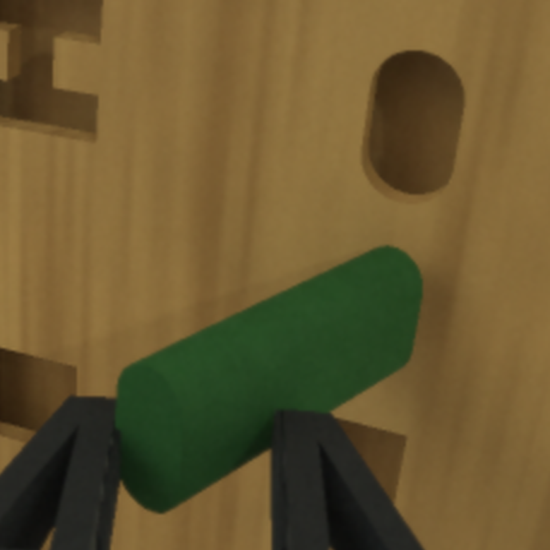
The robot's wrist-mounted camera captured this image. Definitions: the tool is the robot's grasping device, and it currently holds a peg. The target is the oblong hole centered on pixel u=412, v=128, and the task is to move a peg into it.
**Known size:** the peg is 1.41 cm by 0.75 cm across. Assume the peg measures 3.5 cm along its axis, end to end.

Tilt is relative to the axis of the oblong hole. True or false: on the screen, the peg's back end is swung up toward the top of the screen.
True
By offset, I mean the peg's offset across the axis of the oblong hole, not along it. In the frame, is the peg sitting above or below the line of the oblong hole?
Below
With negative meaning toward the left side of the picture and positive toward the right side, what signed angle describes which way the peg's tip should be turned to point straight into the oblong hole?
-20.3°
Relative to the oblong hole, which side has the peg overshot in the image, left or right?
Left
